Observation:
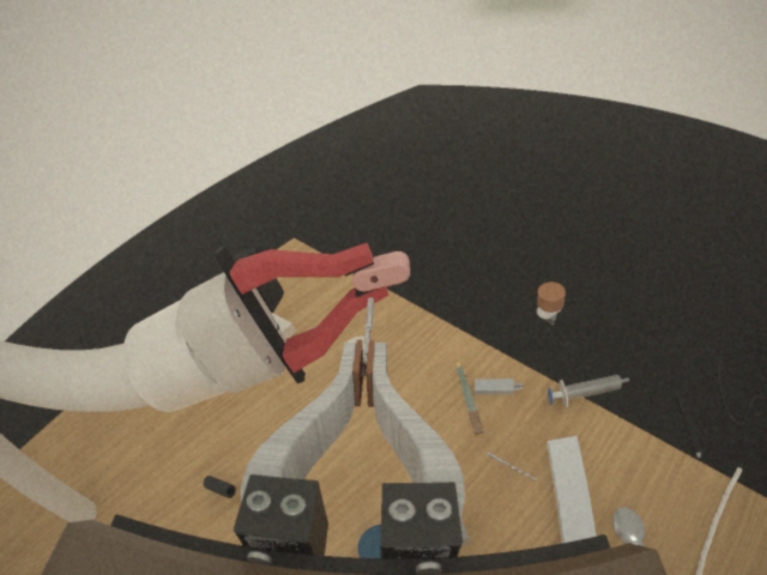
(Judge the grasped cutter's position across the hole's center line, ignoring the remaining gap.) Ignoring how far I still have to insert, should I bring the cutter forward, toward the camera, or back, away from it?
I should bring it back.

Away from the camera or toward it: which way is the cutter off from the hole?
toward

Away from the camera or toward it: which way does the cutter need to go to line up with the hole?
away
